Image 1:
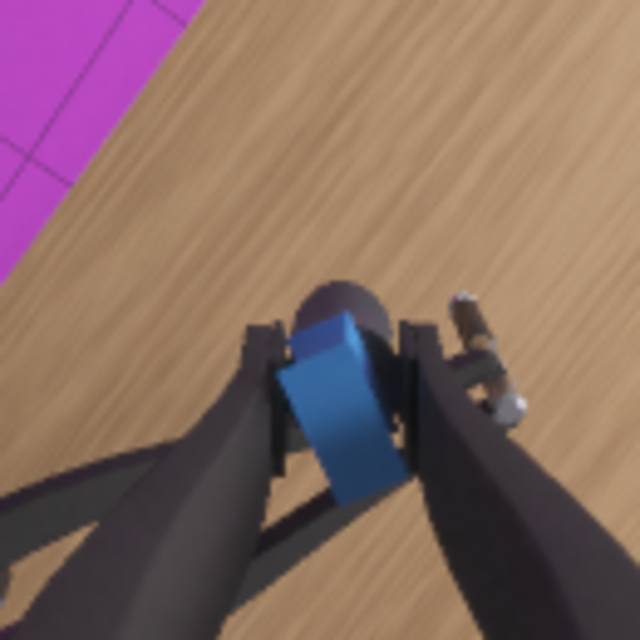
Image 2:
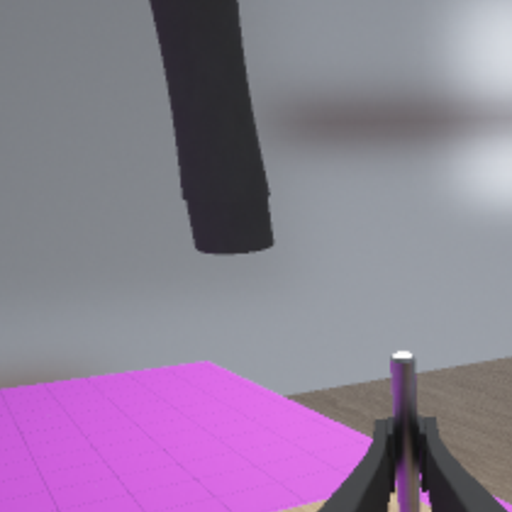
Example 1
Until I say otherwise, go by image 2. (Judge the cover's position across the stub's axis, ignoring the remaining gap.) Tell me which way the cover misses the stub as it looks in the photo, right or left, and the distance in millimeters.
Left, 30.4 millimeters

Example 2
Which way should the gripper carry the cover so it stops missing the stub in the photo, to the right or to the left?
It should carry it to the right.

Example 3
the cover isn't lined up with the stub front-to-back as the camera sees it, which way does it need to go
back, away from the camera
